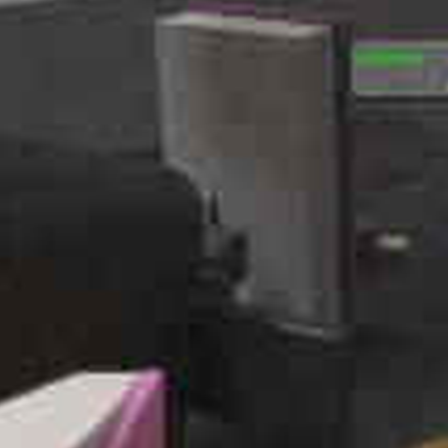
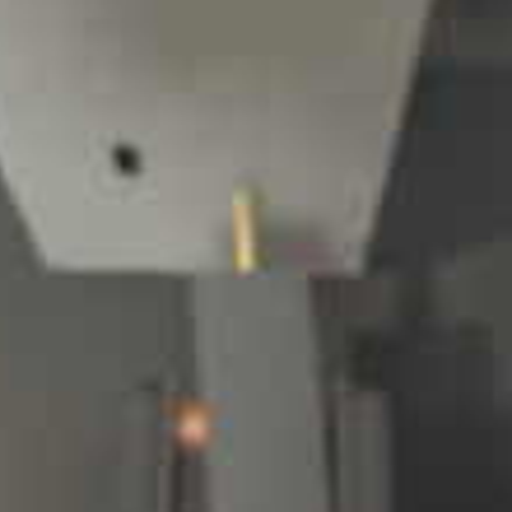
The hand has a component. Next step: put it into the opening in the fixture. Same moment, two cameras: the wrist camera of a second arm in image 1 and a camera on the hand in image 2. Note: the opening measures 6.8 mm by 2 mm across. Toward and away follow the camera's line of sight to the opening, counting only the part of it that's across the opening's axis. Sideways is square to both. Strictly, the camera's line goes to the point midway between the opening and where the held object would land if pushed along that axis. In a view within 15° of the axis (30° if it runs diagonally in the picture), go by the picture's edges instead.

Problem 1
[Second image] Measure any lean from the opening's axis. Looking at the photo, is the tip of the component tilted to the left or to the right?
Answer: To the left.

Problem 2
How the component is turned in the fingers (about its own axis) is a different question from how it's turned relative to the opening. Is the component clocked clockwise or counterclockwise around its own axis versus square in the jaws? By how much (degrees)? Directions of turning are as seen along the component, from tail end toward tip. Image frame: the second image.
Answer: Hard to tell from this view: probably between 12.0 degrees clockwise and 23.0 degrees counterclockwise. I'd look again from closer, or from another side.

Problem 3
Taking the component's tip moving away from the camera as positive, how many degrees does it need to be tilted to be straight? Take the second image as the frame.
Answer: 4.3°

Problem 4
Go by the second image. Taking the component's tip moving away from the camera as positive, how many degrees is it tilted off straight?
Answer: -4.3°

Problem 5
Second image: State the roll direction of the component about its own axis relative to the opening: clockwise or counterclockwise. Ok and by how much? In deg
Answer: Can't tell exactly from this view: somewhere between 5.0 degrees clockwise and 29.0 degrees counterclockwise. A closer look or another angle would help.
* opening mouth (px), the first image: [214, 213]
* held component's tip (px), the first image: [245, 234]
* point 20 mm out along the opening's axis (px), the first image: [152, 242]
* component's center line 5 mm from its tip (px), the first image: [233, 243]
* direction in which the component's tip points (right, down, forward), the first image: [0.43, -0.38, 0.82]
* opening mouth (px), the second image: [126, 160]
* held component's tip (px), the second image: [241, 202]
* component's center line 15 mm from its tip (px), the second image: [255, 359]
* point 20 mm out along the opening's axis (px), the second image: [114, 367]
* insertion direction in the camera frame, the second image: [0.02, -0.89, 0.45]
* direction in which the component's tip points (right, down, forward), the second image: [-0.09, -0.92, 0.38]
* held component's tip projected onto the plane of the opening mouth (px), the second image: [242, 170]
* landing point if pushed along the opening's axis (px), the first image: [255, 229]

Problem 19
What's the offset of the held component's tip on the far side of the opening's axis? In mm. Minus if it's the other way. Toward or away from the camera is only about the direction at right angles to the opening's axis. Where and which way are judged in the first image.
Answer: -8.5

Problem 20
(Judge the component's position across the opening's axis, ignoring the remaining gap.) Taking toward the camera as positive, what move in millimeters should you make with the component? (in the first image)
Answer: -8.5 mm
